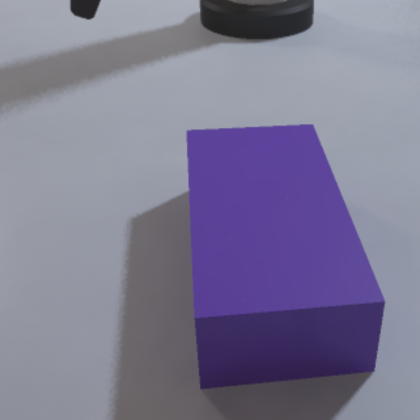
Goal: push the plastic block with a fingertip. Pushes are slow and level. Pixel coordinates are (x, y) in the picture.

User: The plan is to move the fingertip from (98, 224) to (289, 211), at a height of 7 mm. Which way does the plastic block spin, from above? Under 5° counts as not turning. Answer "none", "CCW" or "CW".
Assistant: CW

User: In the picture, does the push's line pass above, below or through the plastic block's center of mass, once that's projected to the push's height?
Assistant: Above it

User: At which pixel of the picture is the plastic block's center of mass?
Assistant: (266, 233)

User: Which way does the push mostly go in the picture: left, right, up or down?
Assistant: right
